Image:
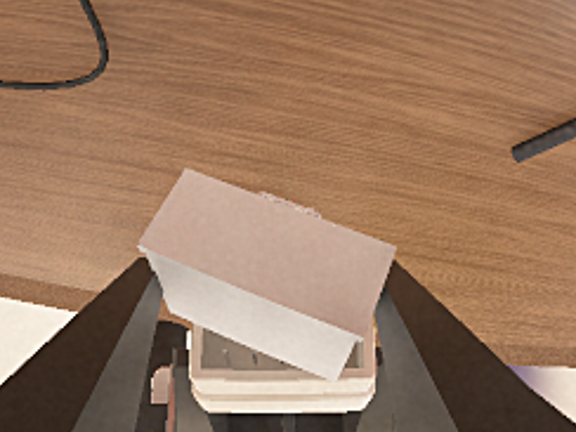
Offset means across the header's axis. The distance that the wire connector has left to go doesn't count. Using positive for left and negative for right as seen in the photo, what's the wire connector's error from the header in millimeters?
+3 mm

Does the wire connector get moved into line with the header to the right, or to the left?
right

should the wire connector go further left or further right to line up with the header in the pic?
further right

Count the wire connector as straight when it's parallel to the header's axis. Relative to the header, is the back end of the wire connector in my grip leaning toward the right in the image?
Yes

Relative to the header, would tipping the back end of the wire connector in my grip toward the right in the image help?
No

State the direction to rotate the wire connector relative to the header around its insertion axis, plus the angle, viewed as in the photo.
counterclockwise, 23°

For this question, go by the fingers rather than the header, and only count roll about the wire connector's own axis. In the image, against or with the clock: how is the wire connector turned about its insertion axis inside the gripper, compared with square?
with the clock
